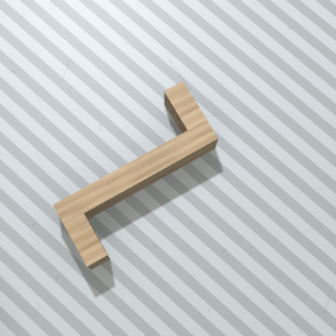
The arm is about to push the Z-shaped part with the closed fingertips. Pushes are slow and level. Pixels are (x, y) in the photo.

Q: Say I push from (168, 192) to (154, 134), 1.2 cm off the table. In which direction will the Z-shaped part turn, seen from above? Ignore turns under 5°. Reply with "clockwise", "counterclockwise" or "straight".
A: counterclockwise
